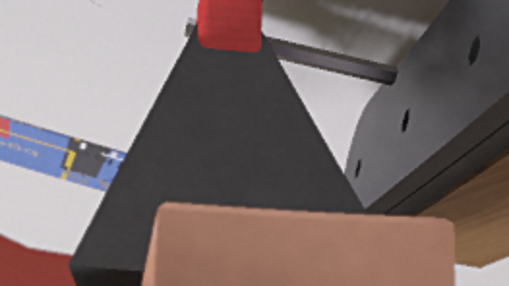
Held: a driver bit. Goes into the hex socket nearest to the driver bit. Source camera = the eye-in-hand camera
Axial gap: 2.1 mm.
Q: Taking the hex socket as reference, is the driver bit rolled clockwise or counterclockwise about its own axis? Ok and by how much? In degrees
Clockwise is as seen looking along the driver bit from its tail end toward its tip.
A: Unclear from this view: probably between 37.0° clockwise and 9.0° counterclockwise. A closer look or another angle would help.

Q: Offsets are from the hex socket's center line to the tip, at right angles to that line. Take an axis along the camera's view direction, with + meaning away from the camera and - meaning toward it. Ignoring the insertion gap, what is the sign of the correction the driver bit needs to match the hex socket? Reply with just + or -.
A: -

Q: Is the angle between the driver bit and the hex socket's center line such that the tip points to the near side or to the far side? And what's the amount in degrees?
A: 0.2° to the far side

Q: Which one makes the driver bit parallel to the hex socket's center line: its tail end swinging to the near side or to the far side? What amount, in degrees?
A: 0.2° to the far side
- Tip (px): [395, 76]
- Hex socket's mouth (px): [405, 120]
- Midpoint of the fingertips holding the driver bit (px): [224, 14]
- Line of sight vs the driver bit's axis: 77.2°
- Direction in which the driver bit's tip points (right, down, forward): [0.97, 0.24, 0.08]
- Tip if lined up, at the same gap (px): [392, 117]
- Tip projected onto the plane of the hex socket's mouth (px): [407, 79]
